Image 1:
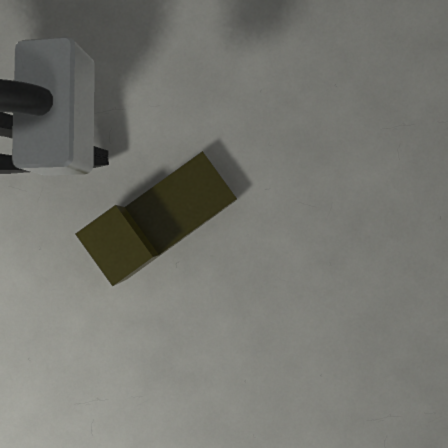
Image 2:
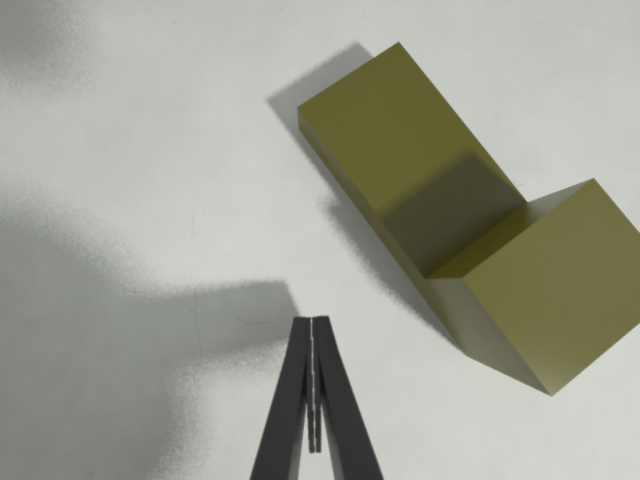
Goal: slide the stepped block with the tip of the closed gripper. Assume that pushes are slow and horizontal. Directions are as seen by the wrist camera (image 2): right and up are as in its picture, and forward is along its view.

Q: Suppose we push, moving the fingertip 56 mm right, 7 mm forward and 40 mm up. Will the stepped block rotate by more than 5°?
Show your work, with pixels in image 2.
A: The push goes from [311, 336] to [464, 221].
In image 2, it goes mostly right.
The center of mass is at [462, 223].
The push's line passes through the center of mass.
Pushing right, through the center of mass, slides it with almost no turn.
Answer: No
